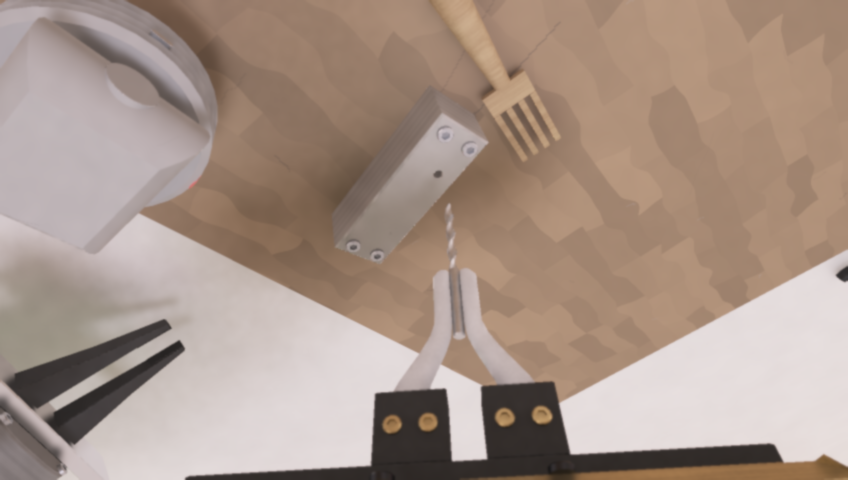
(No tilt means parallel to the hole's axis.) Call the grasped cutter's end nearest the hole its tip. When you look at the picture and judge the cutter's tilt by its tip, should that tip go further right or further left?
The tip should go further left.
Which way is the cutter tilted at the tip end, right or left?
Right
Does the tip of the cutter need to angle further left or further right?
Further left
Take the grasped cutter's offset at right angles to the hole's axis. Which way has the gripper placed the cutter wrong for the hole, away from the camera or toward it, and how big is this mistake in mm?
Toward the camera, 3.2 mm.
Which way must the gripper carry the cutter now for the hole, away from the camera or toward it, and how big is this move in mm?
Away from the camera, 3.2 mm.
